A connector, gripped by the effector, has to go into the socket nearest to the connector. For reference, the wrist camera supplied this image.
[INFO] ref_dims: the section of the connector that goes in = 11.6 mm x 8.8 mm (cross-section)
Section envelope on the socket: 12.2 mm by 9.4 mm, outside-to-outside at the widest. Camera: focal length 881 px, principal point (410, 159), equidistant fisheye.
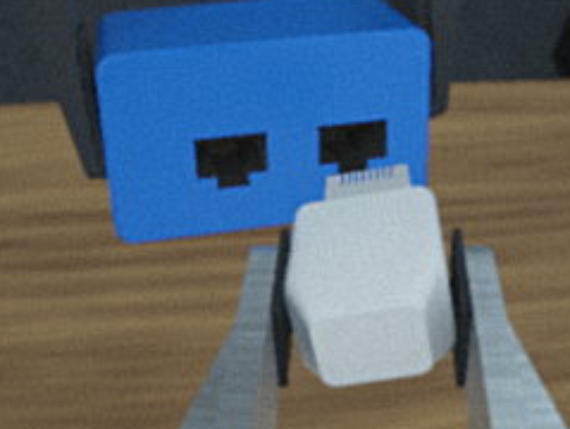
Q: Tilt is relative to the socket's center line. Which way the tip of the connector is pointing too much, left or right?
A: It points too much to the right.
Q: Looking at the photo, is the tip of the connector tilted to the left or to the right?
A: To the right.
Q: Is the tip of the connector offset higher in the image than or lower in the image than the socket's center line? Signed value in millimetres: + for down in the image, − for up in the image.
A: -1.5
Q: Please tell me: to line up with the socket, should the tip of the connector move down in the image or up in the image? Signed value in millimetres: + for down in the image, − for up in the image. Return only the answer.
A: 1.5
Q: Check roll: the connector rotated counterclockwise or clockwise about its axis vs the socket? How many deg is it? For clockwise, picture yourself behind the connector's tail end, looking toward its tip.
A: 10.3° counterclockwise
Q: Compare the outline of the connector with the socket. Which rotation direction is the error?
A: Counterclockwise
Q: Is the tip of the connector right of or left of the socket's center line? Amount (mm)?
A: 3.4 mm left
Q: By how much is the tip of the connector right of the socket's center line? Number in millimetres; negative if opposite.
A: -3.4
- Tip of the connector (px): (370, 190)
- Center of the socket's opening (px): (353, 142)
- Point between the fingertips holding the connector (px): (371, 267)
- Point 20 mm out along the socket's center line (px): (388, 190)
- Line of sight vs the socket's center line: 26.7°
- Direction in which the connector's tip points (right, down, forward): [-0.04, -0.39, 0.92]
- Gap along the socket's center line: 22.1 mm
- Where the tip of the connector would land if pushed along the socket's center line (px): (333, 136)
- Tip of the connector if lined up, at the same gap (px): (392, 196)
